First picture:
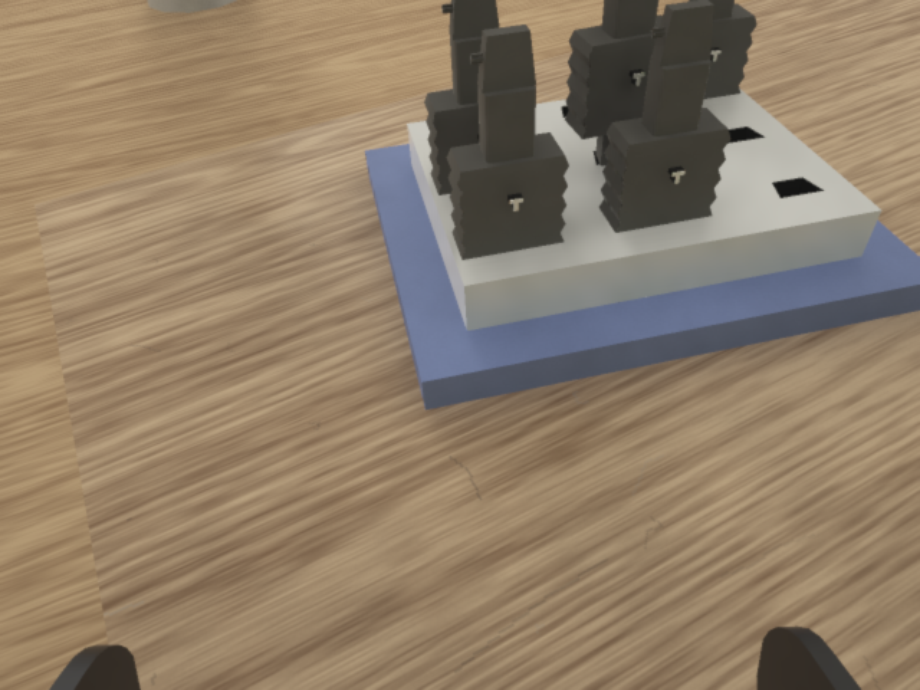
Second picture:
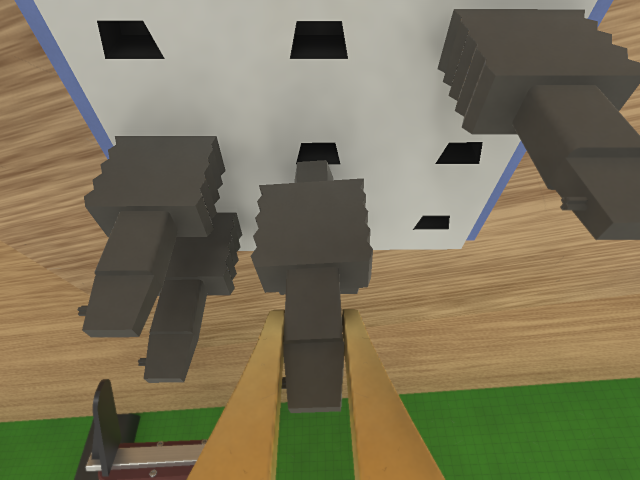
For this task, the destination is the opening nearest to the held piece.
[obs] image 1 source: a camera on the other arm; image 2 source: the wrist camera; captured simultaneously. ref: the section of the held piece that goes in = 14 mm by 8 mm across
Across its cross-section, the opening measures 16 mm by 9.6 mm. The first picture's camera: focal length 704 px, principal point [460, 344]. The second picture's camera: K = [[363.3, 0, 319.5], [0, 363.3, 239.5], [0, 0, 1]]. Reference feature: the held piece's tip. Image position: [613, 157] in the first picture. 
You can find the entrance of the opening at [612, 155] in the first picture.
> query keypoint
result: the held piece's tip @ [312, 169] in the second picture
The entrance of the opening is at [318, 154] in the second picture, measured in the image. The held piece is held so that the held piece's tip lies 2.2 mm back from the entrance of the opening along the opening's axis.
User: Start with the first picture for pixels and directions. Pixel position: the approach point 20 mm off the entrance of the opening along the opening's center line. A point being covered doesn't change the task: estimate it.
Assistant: [618, 103]

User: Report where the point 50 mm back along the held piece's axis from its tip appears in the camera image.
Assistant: [629, 11]

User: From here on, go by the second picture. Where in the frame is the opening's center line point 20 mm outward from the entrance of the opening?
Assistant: [319, 195]

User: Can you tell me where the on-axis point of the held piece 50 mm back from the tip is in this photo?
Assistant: [314, 295]

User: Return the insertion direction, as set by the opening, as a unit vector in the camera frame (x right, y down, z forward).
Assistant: [-0.02, -0.80, 0.60]

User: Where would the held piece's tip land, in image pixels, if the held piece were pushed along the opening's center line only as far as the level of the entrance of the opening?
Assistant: [312, 165]

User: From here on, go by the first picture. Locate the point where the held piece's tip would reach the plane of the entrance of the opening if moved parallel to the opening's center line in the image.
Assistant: [612, 162]

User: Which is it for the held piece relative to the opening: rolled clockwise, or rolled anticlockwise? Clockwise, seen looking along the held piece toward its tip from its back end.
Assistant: anticlockwise

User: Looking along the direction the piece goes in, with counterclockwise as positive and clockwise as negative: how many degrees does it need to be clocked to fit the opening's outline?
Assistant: -5°

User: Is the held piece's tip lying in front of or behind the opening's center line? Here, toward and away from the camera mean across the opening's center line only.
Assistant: in front
